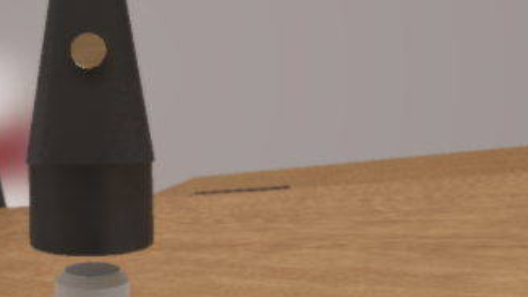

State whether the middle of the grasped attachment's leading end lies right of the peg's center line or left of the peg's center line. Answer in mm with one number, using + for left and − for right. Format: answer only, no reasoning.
0.0

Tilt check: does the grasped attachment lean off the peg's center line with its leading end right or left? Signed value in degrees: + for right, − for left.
0

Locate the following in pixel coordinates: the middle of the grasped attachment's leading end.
(91, 242)

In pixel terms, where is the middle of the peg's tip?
(92, 269)

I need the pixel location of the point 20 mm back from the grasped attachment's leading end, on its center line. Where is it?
(90, 145)

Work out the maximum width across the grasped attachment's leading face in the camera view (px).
124 px

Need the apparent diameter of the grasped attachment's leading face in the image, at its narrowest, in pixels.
27 px

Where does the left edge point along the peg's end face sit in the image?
(64, 269)

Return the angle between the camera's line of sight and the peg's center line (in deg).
76°

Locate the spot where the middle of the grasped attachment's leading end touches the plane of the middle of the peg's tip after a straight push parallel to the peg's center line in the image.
(92, 269)

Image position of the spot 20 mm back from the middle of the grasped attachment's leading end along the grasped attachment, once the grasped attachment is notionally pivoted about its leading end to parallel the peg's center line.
(90, 145)

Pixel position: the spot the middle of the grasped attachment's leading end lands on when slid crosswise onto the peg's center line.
(91, 242)
